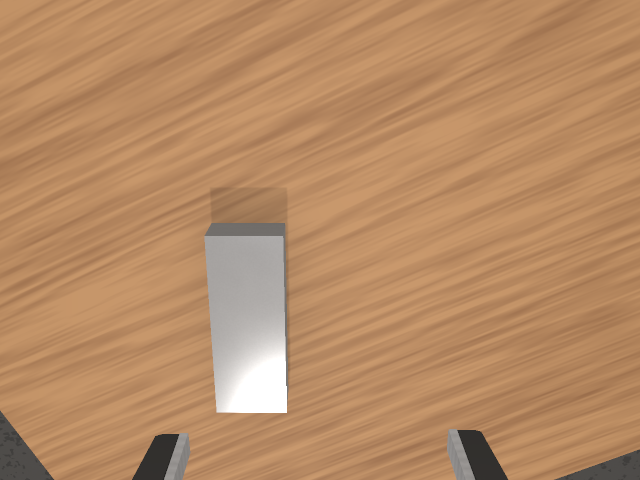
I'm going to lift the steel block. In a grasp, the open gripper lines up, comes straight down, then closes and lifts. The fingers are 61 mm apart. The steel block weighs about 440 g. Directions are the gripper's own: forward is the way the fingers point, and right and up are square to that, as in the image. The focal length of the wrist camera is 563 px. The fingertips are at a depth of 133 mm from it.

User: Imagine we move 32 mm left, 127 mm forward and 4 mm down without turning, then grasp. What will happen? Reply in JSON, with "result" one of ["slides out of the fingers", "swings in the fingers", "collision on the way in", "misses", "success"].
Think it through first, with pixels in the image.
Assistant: Open fingertips: (177, 261) and (312, 260)
Their height above the table: 12 mm
Way in: clear.
The fingers overlap it by 6 mm from their tips.
Width at the pads: 33 mm
Once gripped, the pads press on it head-on.
Weight: about 440 g
Center of mass: (250, 320), 32 mm horizontally from the middle of where it's gripped
The pads can hold that.
Answer: {"result": "success"}
